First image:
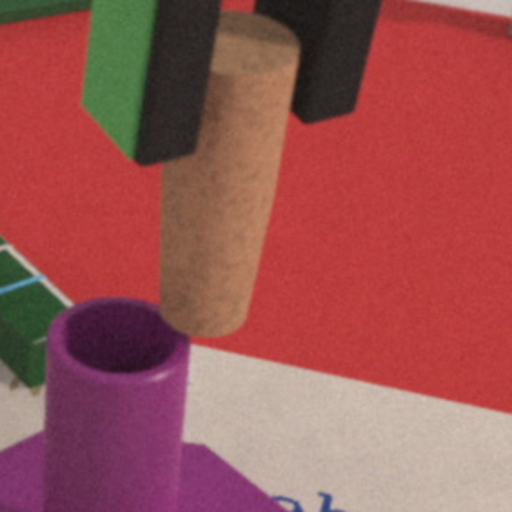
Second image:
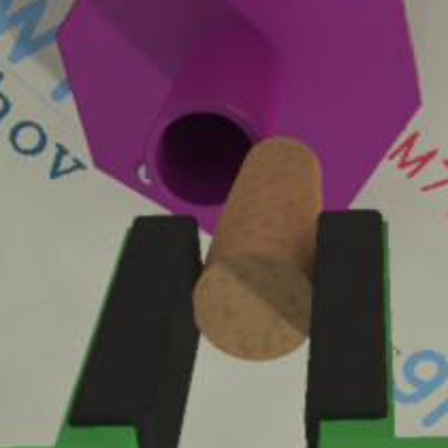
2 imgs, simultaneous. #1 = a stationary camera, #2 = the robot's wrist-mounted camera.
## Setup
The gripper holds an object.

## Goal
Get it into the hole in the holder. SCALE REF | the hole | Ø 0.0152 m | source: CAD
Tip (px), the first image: (202, 308)
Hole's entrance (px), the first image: (119, 337)
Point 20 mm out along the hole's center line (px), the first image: (127, 206)
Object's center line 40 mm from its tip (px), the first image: (234, 41)
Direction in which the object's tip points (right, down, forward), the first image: [-0.06, 0.80, 0.59]
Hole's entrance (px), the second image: (205, 159)
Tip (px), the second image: (282, 172)
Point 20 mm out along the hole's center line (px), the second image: (186, 210)
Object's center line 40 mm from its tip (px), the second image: (254, 307)
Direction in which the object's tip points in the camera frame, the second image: [0.01, -0.41, 0.91]
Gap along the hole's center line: 1.9 mm
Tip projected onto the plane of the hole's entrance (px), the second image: (282, 168)
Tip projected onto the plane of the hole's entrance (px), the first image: (201, 320)
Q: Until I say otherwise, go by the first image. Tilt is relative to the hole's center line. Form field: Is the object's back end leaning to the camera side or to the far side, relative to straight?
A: The back end leans 3.4° to the camera side.
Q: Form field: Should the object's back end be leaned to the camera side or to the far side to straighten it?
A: The back end should be leaned 3.4° to the far side.
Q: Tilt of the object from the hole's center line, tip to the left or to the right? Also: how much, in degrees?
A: Left, 1.0 degrees
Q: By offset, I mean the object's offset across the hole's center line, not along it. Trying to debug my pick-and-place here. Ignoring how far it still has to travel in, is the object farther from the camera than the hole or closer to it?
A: Farther
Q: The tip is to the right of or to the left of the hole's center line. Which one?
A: Right
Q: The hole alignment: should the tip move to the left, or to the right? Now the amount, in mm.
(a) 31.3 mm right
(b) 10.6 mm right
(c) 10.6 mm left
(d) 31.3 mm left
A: c
